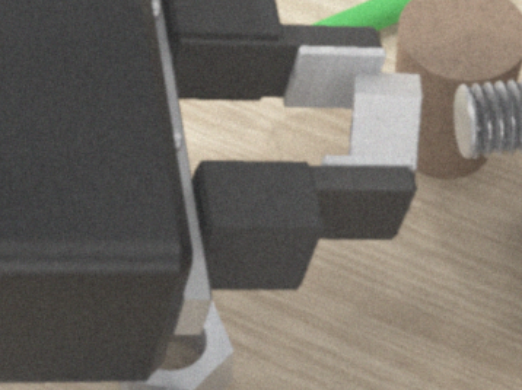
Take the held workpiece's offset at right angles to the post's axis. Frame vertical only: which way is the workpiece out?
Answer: Toward the bottom

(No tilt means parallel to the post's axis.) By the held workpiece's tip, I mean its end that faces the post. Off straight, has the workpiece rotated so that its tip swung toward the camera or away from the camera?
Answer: Toward the camera

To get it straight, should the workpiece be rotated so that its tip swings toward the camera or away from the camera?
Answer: Away from the camera

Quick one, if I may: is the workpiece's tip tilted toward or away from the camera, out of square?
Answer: Toward

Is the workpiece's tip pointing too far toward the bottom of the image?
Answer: Yes

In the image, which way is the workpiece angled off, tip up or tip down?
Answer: Tip down

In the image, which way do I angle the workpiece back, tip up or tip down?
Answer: Tip up
